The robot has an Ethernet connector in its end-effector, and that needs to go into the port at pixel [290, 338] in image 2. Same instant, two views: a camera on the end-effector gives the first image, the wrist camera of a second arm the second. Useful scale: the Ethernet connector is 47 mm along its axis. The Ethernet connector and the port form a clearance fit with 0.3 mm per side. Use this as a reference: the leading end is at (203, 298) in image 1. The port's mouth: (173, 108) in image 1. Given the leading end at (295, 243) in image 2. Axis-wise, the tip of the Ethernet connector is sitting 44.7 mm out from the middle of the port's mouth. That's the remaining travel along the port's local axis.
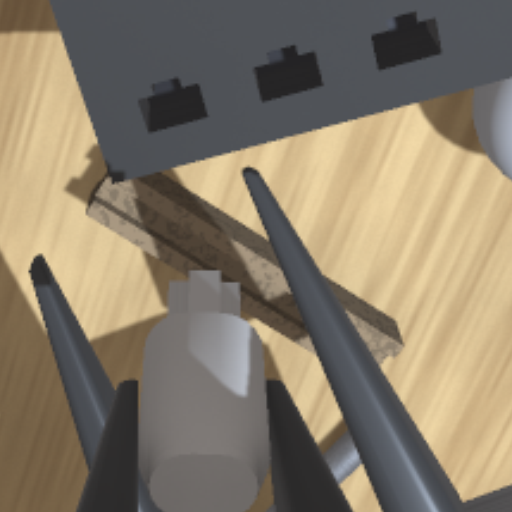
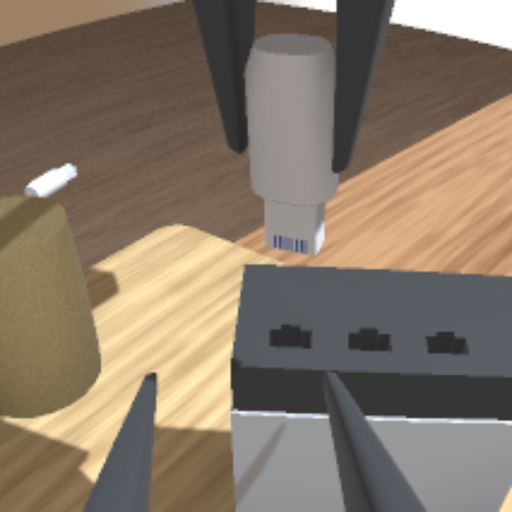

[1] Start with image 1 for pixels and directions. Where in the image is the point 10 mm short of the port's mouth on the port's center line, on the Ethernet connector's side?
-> (172, 128)
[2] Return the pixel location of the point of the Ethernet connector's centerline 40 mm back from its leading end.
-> (203, 454)
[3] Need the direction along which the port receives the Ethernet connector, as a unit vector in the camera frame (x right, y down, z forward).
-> [0.00, -0.50, 0.86]
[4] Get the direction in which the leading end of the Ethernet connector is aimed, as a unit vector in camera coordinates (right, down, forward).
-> [0.02, -0.53, 0.85]
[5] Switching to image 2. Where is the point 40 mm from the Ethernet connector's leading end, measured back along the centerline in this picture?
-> (292, 76)
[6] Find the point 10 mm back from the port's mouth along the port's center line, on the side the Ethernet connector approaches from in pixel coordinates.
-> (291, 312)
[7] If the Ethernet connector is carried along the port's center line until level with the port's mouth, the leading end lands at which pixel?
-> (290, 381)
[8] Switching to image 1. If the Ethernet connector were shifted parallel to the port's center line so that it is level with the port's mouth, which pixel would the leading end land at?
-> (199, 184)
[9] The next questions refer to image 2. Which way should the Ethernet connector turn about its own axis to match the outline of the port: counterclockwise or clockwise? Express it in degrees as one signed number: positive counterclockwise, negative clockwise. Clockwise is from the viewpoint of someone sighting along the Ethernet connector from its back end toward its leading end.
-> 17
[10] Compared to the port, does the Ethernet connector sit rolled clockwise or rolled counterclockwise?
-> Clockwise
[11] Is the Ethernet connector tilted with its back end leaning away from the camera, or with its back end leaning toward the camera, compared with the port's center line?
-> Toward
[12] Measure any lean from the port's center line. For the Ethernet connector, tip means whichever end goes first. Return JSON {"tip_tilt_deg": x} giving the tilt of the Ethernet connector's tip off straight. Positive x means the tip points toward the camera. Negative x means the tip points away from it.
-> {"tip_tilt_deg": -2}
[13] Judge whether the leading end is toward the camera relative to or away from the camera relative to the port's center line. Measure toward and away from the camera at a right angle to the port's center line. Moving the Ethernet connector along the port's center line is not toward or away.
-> Toward
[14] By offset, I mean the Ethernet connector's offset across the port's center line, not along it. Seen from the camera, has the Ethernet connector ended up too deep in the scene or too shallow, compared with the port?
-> Too shallow
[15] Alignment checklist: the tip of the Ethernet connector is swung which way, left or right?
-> right
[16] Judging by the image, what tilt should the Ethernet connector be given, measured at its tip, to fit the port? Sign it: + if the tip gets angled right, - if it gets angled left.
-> -2°
